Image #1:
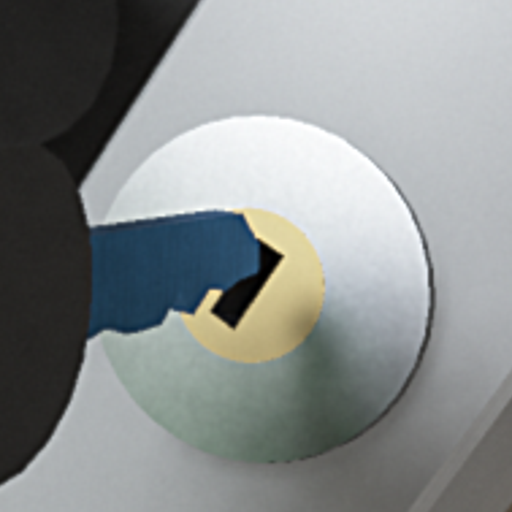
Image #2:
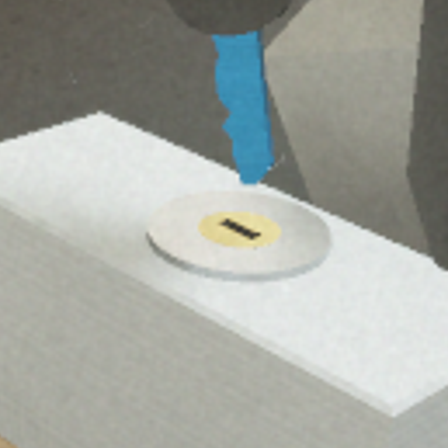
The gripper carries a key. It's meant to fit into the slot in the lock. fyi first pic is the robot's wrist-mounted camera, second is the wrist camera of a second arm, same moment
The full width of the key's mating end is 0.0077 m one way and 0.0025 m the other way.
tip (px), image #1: x=244, y=255
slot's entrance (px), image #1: x=246, y=284
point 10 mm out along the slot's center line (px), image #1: x=203, y=274
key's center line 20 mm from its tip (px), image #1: x=104, y=283
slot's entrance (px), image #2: x=239, y=229
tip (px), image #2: x=250, y=184
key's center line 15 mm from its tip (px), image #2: x=241, y=91
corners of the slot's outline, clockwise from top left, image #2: x=215, y=223, x=227, y=218, x=263, y=235, x=251, y=240
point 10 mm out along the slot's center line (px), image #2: x=243, y=173
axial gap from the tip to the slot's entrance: 10 mm
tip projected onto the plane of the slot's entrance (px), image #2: x=245, y=239
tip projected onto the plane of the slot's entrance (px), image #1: x=284, y=266

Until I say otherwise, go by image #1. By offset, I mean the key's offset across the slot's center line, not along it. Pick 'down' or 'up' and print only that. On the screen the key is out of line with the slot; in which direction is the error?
up

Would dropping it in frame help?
Yes

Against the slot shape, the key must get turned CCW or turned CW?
CW

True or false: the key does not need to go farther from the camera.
False

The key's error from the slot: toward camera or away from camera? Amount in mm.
Toward camera, 3 mm.

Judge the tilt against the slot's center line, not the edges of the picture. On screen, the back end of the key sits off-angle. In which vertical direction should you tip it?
Up

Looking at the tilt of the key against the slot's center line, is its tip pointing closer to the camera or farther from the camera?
closer

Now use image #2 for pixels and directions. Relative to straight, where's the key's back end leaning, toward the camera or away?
It's leaning away from the camera.

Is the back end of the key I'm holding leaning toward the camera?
No.
